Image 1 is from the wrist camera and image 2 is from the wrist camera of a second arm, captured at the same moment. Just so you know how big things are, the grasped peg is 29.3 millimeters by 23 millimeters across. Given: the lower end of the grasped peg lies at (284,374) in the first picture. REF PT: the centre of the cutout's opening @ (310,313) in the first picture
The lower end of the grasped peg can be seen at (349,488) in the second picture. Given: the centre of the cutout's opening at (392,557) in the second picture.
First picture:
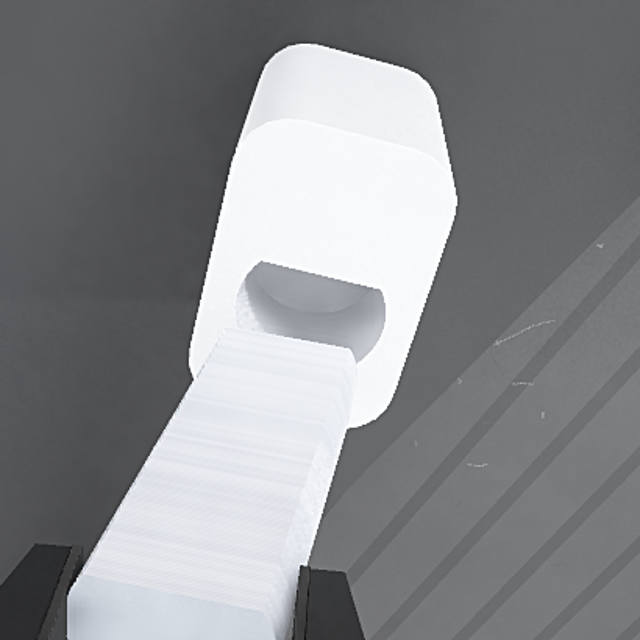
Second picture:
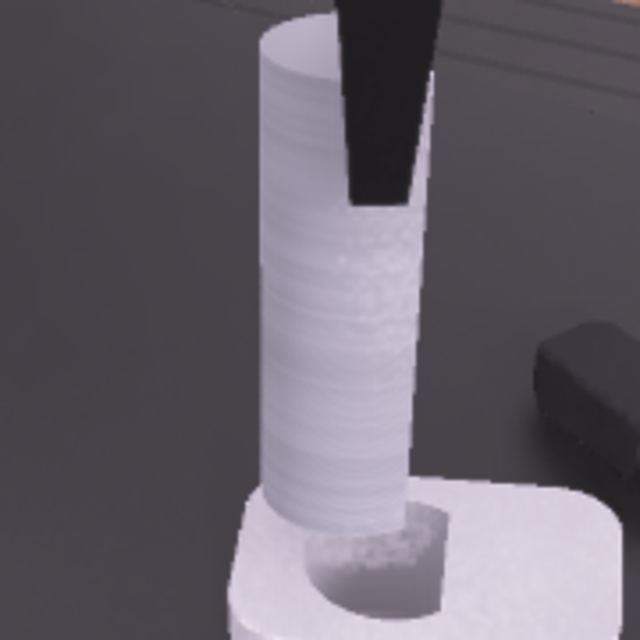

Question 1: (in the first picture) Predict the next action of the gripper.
Swing the grasped peg's tail end 8.7° right, pivoting on its tip. Twist it 8.3° clockwise, as seen from its tail end. Move the grasped peg 3.8 mm right and 7.4 mm towards the camera. Then slide it straight in.
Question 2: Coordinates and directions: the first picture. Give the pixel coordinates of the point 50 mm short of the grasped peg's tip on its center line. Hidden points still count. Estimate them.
(210,545)
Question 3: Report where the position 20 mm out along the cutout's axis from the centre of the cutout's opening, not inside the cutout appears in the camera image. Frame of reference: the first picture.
(305,366)
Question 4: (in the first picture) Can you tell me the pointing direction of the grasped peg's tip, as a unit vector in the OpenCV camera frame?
[0.15, -0.41, 0.90]
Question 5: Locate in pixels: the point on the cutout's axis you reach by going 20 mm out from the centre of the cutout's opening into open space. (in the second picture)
(397,463)
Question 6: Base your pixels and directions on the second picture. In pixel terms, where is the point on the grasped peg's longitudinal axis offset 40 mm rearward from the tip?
(358,252)
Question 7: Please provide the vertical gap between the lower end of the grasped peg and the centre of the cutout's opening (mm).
12.0 mm
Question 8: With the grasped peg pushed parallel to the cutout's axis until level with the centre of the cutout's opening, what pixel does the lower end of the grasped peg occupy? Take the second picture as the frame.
(348,543)
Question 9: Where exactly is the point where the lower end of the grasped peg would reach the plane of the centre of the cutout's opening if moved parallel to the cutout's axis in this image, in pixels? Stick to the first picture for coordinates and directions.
(288,342)
